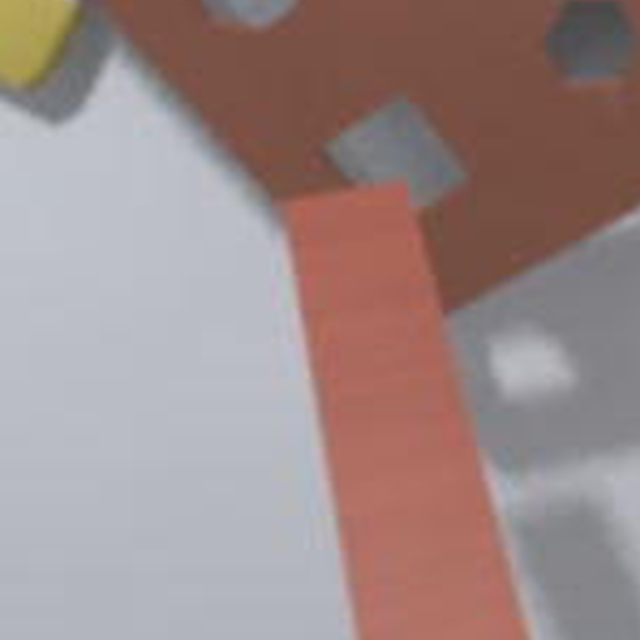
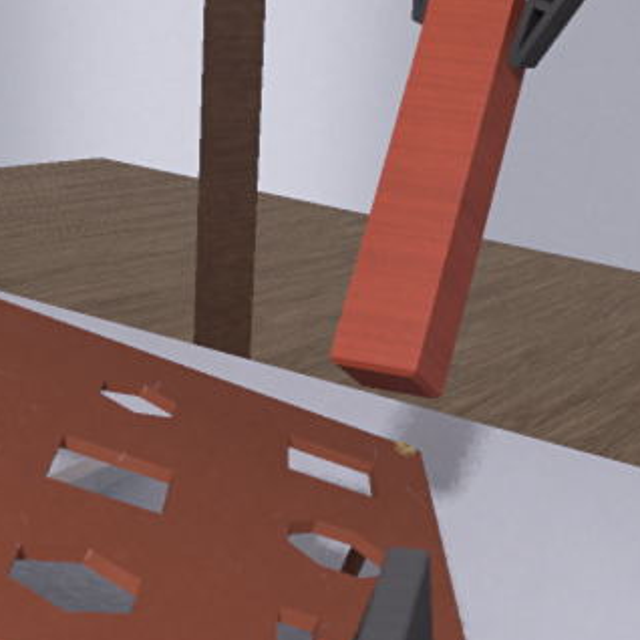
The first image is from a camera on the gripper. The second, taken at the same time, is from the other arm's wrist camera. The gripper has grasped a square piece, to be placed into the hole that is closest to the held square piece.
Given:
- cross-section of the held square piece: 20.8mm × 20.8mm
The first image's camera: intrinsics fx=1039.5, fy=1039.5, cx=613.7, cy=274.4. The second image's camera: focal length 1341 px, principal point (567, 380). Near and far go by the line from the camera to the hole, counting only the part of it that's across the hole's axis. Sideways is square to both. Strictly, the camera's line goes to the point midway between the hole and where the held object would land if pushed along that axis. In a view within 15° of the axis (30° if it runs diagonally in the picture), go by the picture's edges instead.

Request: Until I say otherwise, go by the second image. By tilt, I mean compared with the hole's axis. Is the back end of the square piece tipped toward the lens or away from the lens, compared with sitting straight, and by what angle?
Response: Away from the lens, 27°

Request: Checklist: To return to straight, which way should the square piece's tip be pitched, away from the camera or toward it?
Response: The tip should be pitched 27° away from the camera.

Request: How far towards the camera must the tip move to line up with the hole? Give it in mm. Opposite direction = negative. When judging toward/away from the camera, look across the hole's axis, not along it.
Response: -0.9

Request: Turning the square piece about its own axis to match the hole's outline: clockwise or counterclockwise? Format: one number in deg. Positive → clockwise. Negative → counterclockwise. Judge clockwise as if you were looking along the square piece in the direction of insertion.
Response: -32

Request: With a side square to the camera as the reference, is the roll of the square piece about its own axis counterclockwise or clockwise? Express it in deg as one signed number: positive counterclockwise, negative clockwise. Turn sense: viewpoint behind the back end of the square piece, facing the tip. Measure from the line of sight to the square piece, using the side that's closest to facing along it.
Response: -22

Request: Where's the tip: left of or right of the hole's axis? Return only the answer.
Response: Right

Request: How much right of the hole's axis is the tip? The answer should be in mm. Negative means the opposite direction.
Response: 3.4
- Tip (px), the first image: (351, 225)
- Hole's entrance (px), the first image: (395, 166)
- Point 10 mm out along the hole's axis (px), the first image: (385, 188)
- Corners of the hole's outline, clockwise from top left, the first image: (316, 150), (404, 94), (472, 181), (386, 232)
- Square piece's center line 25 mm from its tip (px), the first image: (376, 337)
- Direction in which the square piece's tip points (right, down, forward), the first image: [-0.31, -0.76, 0.57]
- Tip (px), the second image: (385, 381)
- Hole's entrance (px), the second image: (332, 465)
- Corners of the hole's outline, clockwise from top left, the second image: (289, 434), (373, 464), (378, 498), (288, 467)
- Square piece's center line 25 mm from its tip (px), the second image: (412, 281)
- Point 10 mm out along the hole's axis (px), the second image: (349, 428)
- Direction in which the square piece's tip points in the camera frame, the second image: [-0.22, 0.95, -0.24]
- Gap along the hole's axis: 24.1 mm
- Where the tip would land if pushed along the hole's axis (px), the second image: (345, 472)
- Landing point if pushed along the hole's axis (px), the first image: (377, 168)

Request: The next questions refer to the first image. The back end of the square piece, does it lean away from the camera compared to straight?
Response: Yes

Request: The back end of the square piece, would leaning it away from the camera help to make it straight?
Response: No

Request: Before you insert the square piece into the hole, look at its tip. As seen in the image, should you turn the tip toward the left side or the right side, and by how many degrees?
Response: The right side, 26 degrees
